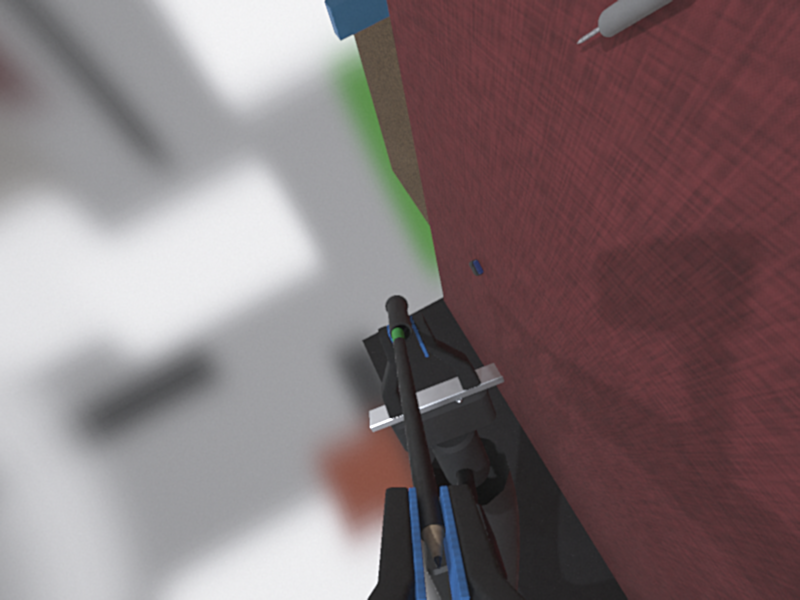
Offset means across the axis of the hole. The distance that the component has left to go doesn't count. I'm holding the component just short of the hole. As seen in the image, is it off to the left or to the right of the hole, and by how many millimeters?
To the left, 2 mm
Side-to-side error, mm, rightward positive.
-2 mm
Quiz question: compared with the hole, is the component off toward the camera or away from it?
Toward it
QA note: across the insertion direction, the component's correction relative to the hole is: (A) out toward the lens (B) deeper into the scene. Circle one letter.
B
